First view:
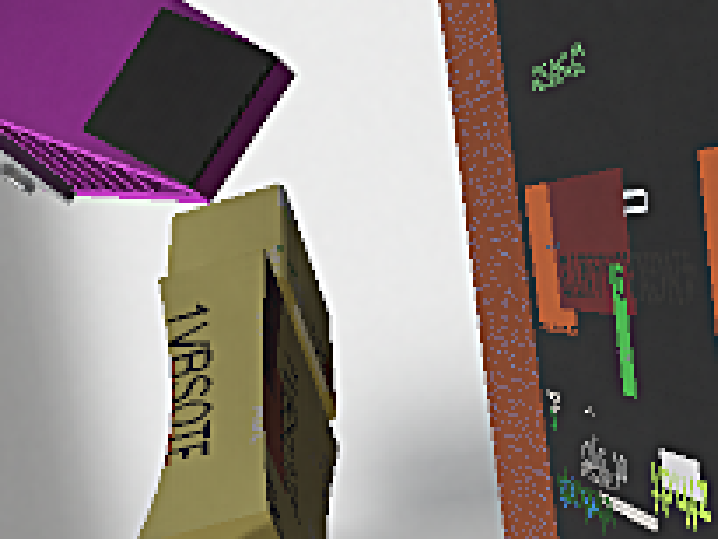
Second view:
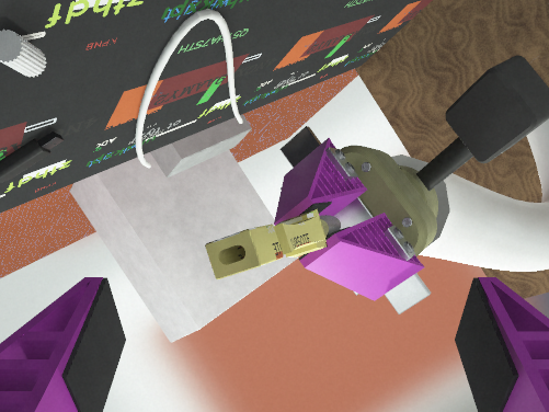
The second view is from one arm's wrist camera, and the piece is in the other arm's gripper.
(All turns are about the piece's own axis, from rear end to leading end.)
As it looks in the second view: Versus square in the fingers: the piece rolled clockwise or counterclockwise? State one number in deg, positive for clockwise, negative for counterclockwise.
+18
